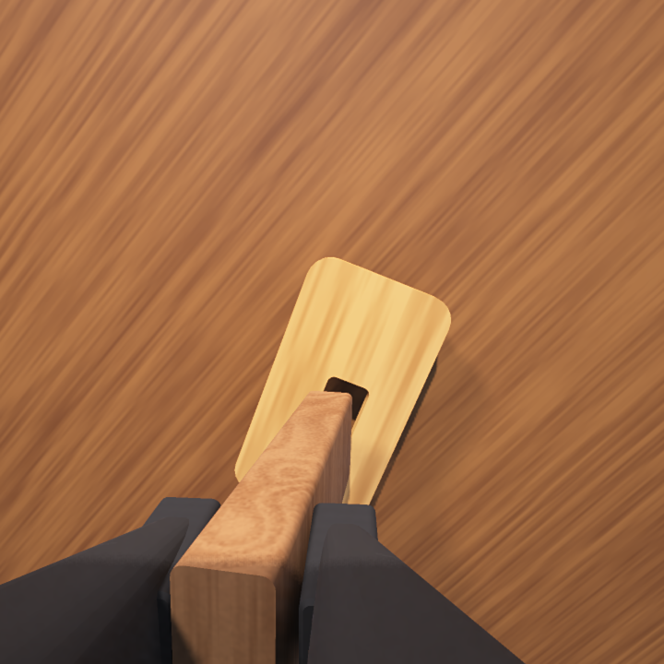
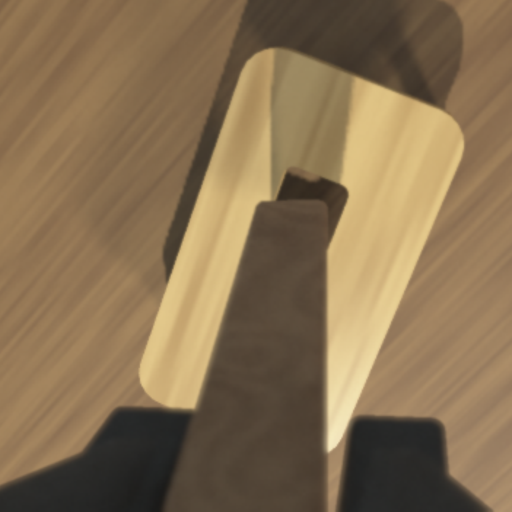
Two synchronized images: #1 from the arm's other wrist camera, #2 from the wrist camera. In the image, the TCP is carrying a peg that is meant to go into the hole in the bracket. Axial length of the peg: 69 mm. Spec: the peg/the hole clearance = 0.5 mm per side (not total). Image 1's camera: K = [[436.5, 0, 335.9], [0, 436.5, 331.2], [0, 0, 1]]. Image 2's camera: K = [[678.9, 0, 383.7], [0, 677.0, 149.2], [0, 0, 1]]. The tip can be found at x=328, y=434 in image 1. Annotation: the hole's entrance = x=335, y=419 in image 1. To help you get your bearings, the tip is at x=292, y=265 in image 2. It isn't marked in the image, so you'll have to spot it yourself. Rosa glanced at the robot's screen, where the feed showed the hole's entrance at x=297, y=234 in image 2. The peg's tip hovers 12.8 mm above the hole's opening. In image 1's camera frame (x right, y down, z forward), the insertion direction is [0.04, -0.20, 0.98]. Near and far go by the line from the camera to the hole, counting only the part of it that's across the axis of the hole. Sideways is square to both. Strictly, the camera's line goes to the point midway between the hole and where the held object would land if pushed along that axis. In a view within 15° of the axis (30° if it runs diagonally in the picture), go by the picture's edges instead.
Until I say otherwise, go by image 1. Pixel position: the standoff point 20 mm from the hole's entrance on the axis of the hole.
x=332, y=451

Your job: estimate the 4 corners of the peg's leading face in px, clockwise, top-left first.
x=307, y=390, x=352, y=393, x=349, y=477, x=306, y=473

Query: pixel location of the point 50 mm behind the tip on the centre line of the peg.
x=274, y=554

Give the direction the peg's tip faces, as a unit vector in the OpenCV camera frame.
[0.15, -0.14, 0.98]

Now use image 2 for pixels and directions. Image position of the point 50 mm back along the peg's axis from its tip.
x=266, y=481

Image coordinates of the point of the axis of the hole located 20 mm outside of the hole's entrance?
x=276, y=275

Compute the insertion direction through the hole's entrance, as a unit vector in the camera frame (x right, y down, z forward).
[0.04, -0.20, 0.98]

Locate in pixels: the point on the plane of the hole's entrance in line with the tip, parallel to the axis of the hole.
x=303, y=240

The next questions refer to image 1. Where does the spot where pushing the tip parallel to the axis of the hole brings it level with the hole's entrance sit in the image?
x=331, y=415

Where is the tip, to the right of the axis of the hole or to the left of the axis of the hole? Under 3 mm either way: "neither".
neither

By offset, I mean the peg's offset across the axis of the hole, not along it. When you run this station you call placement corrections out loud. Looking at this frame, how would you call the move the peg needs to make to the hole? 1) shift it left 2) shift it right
2

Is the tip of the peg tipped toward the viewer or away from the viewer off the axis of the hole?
Away

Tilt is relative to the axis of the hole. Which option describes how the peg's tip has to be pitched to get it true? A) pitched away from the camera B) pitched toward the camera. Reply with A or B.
B

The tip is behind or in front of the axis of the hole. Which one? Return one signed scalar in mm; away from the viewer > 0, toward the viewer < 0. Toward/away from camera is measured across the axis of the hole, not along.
-1.0

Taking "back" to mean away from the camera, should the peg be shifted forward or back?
back

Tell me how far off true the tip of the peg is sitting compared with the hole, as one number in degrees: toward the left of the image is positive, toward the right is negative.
-7°

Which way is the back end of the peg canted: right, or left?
It's canted left.

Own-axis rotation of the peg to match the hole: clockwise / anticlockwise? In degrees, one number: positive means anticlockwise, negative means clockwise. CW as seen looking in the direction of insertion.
-20

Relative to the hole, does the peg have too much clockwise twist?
No.

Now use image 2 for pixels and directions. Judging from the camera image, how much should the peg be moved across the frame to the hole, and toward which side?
1.6 mm toward the left

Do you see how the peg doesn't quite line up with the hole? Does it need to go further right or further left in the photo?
It needs to go further left.
